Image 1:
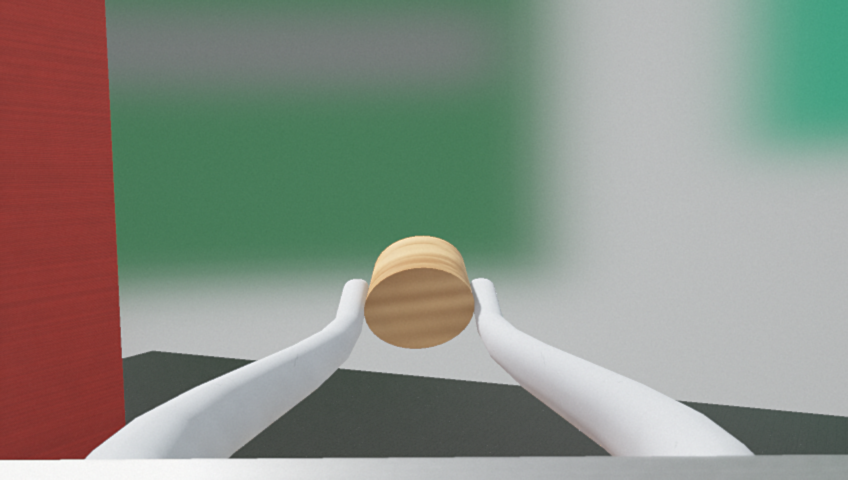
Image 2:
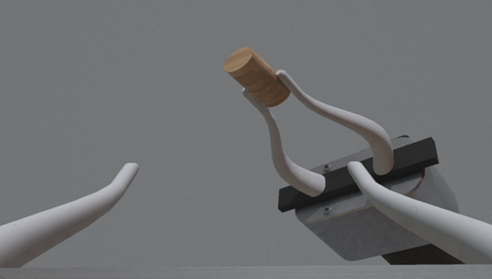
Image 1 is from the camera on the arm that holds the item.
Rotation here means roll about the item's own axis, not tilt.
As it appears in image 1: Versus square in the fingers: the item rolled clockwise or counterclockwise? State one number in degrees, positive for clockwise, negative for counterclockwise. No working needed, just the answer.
-7

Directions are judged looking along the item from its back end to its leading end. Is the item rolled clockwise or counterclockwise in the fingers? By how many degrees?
7° counterclockwise

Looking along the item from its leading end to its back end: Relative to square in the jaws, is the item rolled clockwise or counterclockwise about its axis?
clockwise

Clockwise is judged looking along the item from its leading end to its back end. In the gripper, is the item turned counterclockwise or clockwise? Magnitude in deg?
7° clockwise
